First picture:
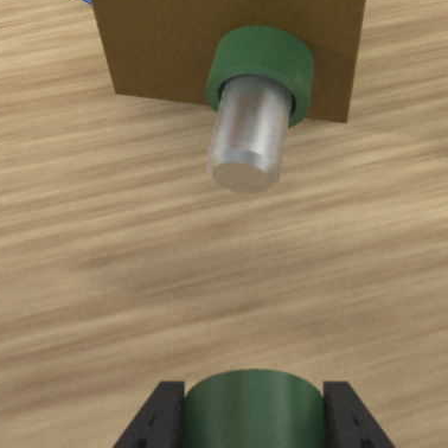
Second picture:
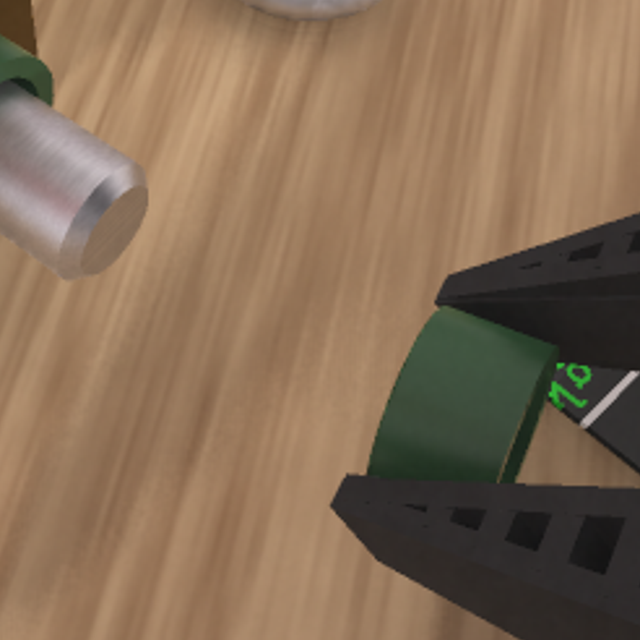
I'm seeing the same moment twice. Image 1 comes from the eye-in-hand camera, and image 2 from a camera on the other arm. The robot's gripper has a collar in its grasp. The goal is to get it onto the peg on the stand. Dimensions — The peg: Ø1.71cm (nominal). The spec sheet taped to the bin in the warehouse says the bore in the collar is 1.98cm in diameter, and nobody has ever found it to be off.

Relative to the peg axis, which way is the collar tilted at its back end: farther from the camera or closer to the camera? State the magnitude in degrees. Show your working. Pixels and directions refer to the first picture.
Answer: If it were straight, the collar would be seen about 77° from end-on
It's seen about 68° from end-on
Its back end leans 77 - 68 = 9° closer to the camera, so its leading end points farther from the camera
Final answer: Closer, 9 degrees
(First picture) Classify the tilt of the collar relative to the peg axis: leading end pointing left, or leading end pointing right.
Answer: Left
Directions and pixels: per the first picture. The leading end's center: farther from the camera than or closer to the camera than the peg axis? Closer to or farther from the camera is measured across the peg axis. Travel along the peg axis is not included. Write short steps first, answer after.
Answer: The first picture: leading end at [253, 401], peg at [241, 178]
The second picture: leading end at [407, 405], peg at [115, 231]
Let g be the gap along the axis, d the offset away from the first picture's camera, and s the offset to the right in the first picture
s ≈ 10.0 mm
In the first picture it looks 38.5 mm out along the axis: 0.87 g + 0.49 d - 0.02 s = 38.5
In the second picture it looks -2.6 mm across the axis (down is positive): 0.51 d - 0.86 s = -2.6
Solving: g = 37.9 mm, d = 11.8 mm
Final answer: Farther
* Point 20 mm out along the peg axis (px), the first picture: [223, 269]
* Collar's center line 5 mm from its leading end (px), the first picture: [253, 432]
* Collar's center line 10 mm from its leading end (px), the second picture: [490, 440]
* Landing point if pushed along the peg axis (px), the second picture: [160, 238]
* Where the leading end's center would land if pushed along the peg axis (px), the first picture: [280, 212]
